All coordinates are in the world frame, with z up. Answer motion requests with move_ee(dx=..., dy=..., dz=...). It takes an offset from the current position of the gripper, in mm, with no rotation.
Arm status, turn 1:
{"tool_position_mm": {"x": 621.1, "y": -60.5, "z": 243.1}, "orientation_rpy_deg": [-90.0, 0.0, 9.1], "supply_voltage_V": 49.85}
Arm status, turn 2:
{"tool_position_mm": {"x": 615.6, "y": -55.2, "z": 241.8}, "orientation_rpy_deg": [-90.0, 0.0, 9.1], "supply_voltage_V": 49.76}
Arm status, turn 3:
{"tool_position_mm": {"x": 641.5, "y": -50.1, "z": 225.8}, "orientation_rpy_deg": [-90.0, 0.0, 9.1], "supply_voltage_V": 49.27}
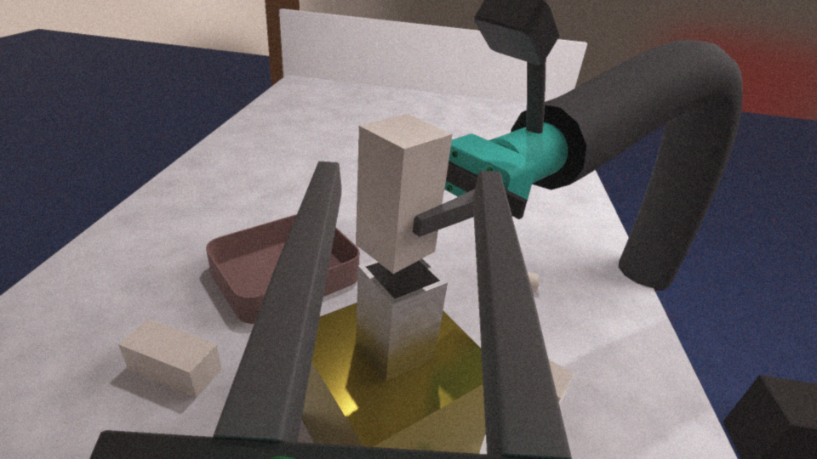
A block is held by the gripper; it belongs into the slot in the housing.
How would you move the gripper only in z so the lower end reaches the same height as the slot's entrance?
move_ee(dx=0.0, dy=0.0, dz=-26.4)
